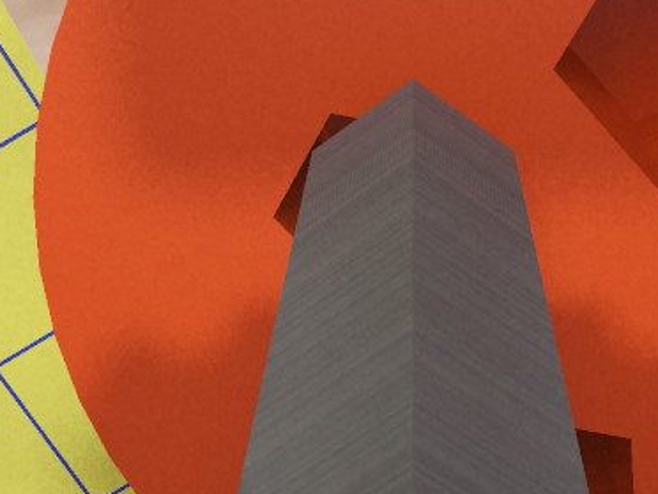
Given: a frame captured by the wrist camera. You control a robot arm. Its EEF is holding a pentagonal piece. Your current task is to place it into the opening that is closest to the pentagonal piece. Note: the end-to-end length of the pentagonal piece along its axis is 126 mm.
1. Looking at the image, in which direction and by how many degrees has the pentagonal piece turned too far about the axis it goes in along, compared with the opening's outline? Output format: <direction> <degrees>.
clockwise 24

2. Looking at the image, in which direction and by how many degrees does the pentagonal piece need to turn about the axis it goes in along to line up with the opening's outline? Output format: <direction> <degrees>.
counterclockwise 24

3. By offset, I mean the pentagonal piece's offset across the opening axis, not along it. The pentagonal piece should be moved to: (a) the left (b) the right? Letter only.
a

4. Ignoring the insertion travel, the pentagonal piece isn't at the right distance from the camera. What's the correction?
Move it farther from the camera.

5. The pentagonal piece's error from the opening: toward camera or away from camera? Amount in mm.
Toward camera, 4 mm.

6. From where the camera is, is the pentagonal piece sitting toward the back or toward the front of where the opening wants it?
front
